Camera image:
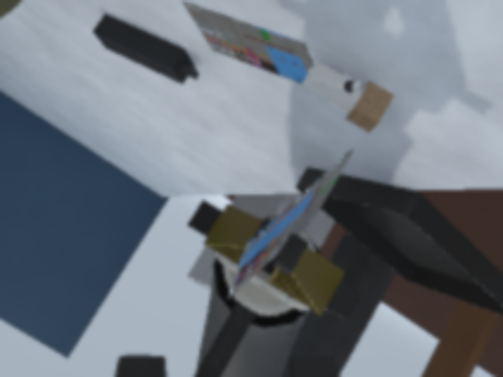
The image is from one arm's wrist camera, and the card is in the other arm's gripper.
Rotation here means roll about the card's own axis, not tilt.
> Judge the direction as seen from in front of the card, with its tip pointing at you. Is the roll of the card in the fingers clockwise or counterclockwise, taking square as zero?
Clockwise

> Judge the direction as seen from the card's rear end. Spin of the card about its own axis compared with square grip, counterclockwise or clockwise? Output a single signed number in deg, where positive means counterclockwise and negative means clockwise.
16

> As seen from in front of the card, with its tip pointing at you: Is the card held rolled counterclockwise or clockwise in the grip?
Clockwise

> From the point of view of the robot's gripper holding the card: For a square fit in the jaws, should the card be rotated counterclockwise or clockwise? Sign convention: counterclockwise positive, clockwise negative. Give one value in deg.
-16
